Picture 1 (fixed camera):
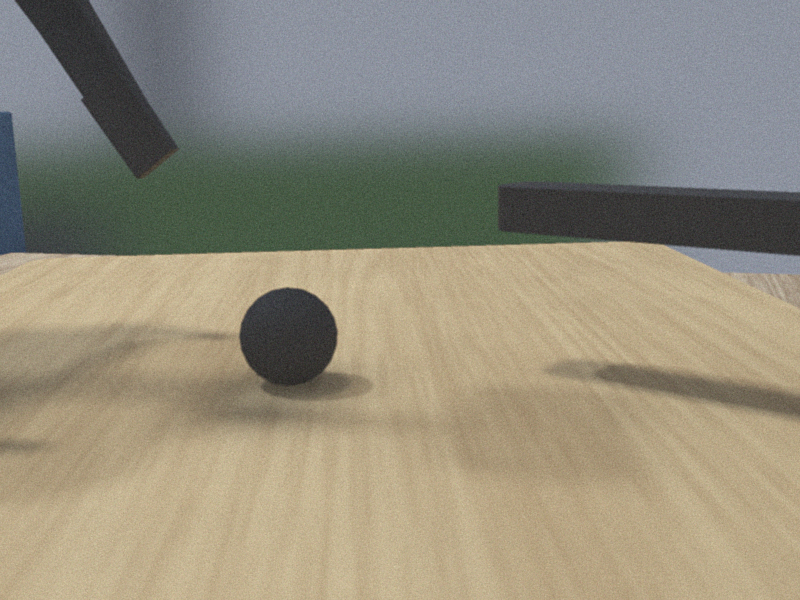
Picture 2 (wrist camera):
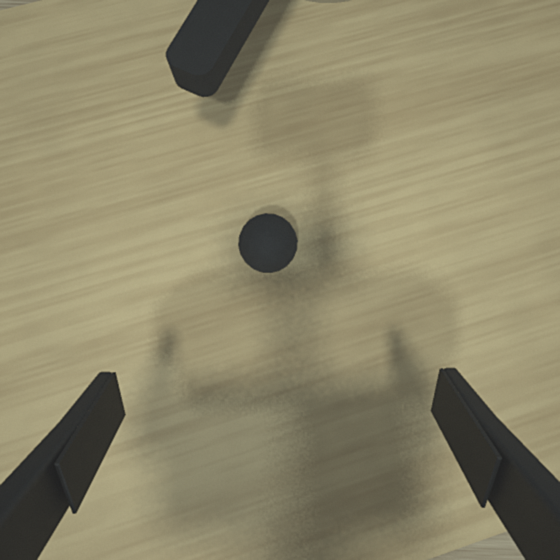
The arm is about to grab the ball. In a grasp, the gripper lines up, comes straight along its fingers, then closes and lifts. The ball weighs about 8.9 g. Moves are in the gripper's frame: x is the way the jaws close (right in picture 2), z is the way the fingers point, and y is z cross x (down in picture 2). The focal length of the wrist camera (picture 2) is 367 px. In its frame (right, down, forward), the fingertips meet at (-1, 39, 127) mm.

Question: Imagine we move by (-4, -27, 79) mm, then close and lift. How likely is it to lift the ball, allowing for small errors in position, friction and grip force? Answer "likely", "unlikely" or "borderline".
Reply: likely
